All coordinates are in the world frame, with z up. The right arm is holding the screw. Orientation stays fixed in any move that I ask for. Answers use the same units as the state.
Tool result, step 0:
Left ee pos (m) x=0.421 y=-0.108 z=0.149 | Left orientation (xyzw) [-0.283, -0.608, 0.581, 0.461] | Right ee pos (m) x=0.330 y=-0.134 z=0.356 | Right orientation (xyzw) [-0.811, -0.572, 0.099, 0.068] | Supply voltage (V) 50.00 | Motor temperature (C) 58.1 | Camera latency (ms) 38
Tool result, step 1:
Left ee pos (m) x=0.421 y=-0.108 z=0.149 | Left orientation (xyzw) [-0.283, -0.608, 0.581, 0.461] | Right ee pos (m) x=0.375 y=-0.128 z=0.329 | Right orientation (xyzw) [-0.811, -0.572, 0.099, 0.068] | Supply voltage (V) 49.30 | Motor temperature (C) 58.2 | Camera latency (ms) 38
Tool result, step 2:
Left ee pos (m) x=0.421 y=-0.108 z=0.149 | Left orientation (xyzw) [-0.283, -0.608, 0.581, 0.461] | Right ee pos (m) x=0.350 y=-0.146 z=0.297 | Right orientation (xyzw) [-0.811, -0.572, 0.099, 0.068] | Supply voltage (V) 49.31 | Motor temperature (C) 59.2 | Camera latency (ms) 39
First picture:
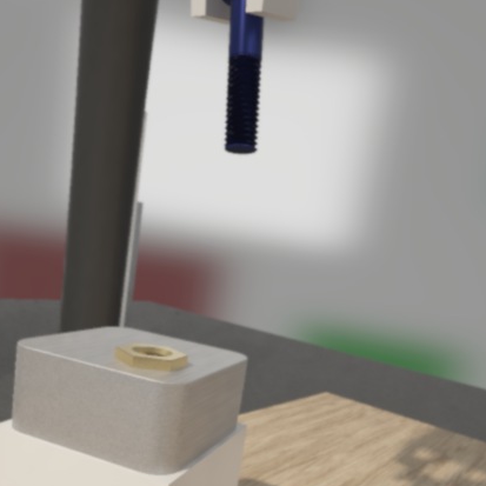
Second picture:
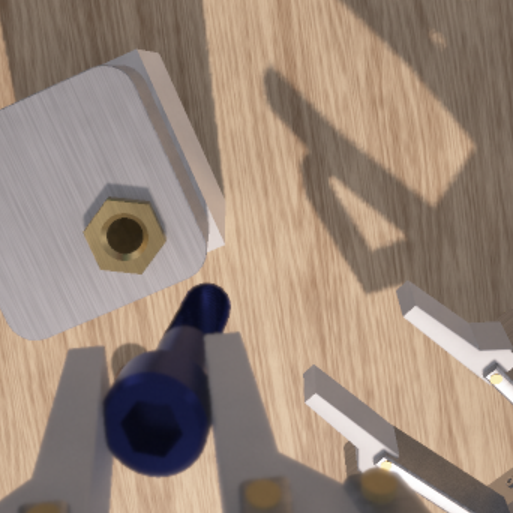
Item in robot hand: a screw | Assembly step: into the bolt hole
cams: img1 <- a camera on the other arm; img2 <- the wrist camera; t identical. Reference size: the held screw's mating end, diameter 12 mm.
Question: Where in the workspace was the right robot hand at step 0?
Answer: x=0.330 y=-0.134 z=0.356

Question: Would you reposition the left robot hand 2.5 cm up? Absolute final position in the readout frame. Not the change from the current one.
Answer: x=0.421 y=-0.108 z=0.174
